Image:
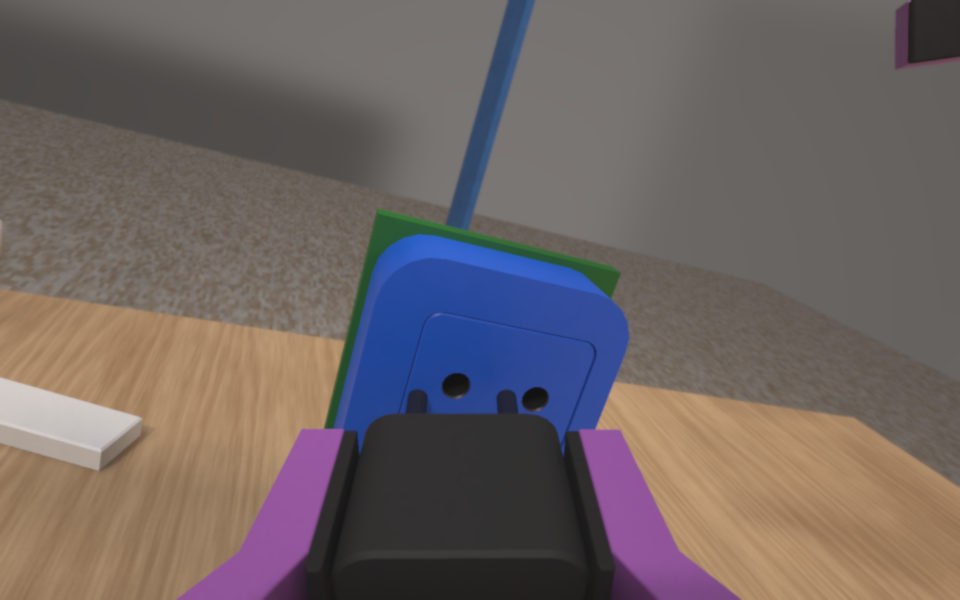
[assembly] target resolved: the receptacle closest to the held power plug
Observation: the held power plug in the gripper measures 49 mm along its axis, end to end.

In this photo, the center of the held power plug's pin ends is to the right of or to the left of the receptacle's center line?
left
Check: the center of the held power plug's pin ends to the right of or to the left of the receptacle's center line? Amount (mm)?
7.3 mm left
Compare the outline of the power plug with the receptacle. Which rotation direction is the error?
Counterclockwise
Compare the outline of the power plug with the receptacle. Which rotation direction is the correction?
Clockwise
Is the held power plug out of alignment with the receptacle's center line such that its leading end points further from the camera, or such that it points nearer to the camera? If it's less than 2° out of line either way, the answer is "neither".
neither
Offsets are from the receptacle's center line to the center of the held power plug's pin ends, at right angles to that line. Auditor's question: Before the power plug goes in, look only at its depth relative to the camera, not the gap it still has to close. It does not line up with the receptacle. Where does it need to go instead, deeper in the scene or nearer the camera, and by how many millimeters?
Deeper in the scene, 4.4 mm
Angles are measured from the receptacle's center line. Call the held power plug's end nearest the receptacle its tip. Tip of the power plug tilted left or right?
Right
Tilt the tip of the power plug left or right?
Left
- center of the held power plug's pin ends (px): [462, 396]
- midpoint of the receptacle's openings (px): [496, 392]
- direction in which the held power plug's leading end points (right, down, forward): [-0.02, -0.42, 0.91]
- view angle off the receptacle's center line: 32°
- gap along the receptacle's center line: 3.3 mm
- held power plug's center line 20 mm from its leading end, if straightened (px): [480, 450]
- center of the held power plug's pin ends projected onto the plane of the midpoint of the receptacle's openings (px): [459, 389]
